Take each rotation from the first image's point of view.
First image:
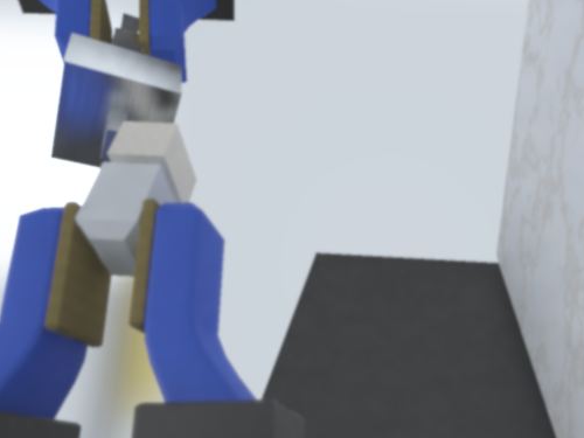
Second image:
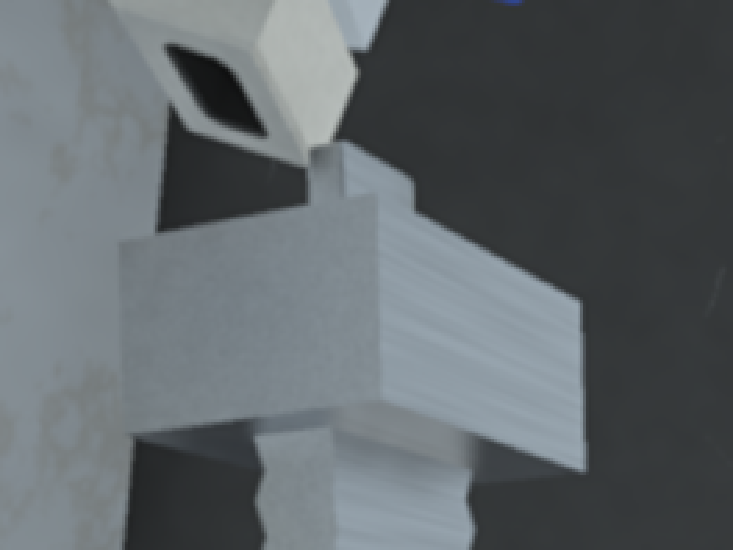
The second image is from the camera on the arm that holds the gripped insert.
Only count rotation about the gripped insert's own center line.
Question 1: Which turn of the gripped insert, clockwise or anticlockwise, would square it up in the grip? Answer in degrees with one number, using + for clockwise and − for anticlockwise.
-17.8
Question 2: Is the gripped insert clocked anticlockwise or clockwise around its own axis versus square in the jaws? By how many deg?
clockwise, 17.8°
